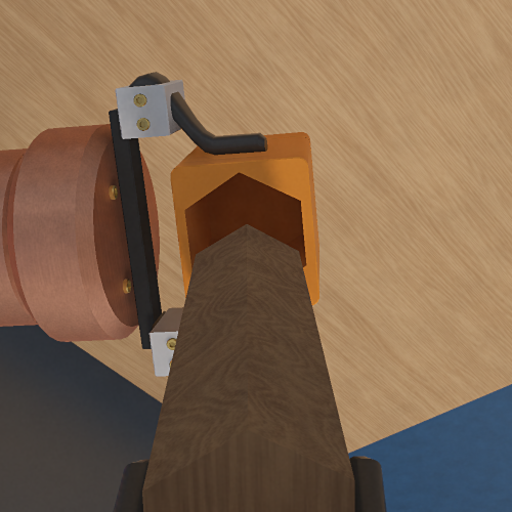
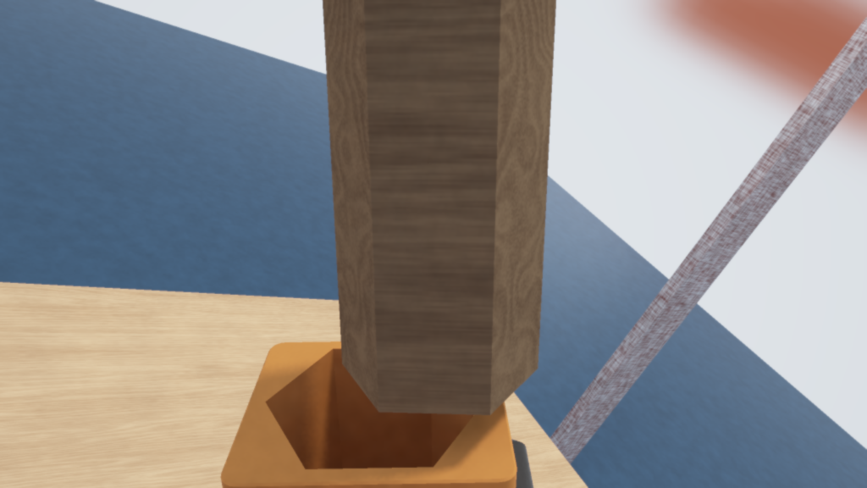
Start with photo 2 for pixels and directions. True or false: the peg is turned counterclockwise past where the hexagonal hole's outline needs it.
False
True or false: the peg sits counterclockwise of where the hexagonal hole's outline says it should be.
False.
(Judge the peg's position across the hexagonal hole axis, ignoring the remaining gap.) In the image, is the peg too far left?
No
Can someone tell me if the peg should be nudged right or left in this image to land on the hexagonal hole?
It should be nudged left.
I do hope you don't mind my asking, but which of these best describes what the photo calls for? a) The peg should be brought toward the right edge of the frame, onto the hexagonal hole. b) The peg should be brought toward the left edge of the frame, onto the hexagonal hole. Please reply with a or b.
b
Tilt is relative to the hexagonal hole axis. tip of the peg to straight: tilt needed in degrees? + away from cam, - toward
+5.1°
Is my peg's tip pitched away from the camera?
No.
